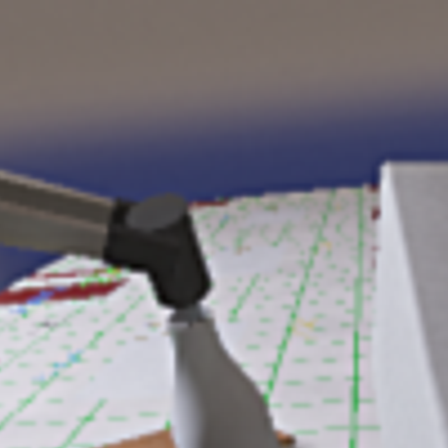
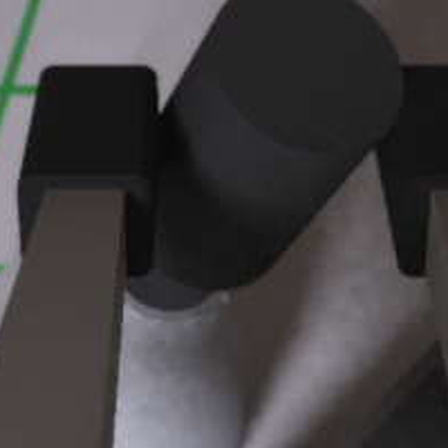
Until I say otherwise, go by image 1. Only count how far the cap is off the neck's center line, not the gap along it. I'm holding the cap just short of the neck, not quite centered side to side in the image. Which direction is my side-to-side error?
Rightward.

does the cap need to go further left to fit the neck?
yes

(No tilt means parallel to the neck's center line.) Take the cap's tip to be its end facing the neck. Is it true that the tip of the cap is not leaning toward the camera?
Yes

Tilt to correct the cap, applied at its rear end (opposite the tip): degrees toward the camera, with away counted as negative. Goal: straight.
-9°

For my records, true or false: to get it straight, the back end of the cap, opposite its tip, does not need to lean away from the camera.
False

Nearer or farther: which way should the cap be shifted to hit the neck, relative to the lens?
Farther
